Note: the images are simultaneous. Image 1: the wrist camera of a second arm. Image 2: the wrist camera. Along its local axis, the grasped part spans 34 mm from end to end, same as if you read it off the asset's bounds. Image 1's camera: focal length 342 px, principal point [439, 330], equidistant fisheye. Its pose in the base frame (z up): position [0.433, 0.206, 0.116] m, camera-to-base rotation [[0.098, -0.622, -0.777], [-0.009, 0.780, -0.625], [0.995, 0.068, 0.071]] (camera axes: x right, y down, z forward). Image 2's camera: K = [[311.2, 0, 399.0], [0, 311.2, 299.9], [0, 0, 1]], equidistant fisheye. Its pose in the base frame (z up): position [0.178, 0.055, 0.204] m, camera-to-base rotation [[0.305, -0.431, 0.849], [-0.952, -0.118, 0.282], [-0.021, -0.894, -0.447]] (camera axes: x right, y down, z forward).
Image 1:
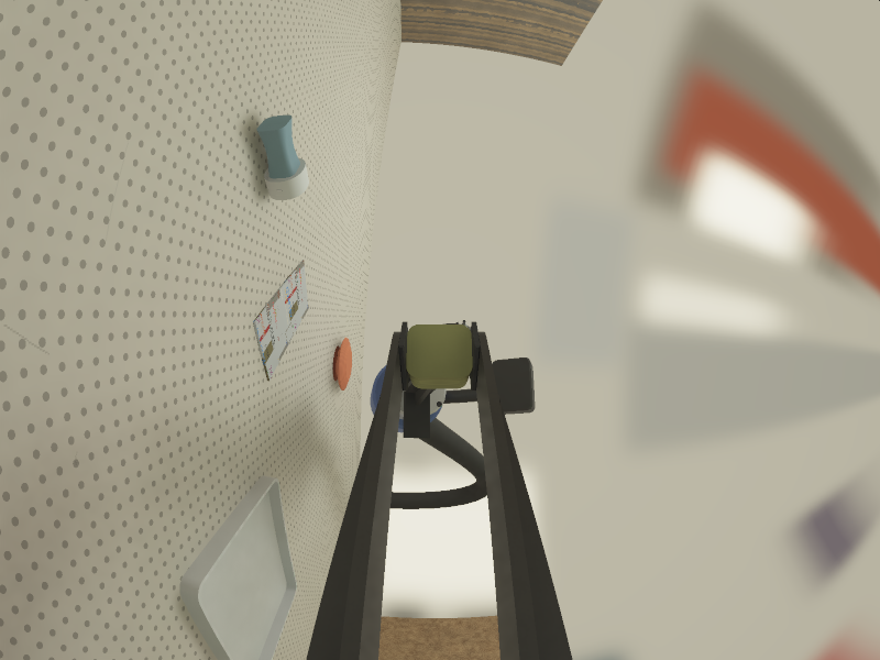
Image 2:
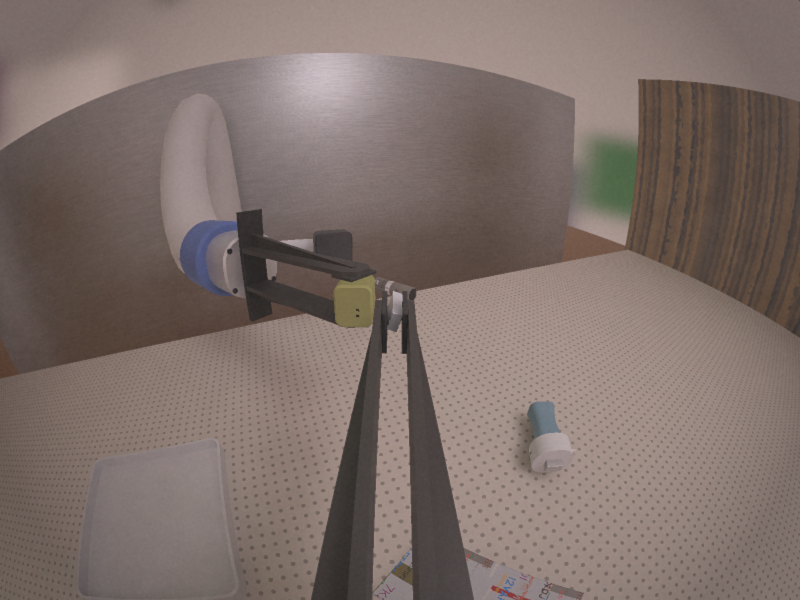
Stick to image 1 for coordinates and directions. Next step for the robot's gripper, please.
Roll the grasped part 18.7° counterclockwise, as seen from its back end. Shift the grasped part 12 mm left and 21 mm to the near side. Then guide it straight in.
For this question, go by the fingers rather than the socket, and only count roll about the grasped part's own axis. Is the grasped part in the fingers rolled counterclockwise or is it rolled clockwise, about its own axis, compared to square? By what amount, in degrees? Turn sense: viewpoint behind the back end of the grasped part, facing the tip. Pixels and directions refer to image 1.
18.7° clockwise
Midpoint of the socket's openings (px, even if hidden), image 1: [431, 360]
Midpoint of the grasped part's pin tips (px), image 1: [460, 322]
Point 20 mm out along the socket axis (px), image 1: [432, 371]
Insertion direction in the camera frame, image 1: [0.00, -0.35, -0.94]
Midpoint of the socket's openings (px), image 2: [357, 313]
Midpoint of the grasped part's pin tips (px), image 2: [395, 293]
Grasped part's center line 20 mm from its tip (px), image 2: [394, 309]
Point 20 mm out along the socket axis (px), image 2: [352, 330]
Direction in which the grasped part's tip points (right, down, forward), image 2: [-0.01, -0.36, 0.93]
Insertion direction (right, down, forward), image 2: [-0.01, -0.36, 0.93]
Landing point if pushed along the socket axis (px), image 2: [395, 290]
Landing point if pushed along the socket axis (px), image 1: [461, 318]
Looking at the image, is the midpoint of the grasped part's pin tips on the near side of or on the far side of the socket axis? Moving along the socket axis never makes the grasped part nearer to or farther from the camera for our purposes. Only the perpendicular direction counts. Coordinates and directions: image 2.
Near side
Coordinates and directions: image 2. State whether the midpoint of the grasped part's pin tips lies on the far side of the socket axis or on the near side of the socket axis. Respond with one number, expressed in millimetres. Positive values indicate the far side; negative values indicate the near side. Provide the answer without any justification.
-16
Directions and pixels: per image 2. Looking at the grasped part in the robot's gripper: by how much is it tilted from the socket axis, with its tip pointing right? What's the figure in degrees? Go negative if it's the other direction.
0.0
